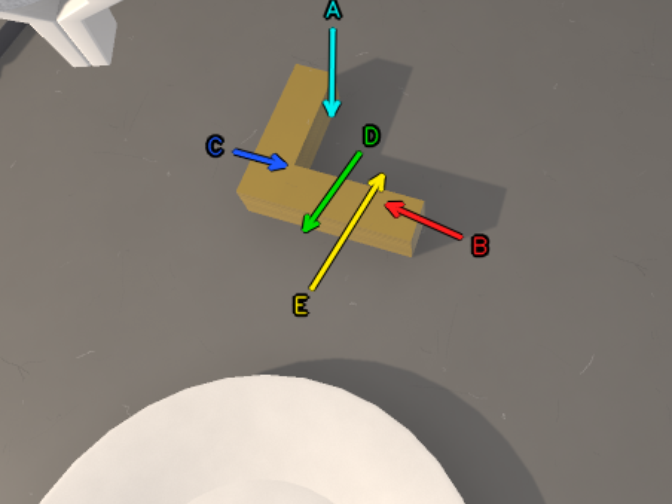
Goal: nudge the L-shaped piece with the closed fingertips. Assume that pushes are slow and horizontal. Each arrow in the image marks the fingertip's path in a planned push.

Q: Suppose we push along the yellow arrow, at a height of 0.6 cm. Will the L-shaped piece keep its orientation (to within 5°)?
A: No
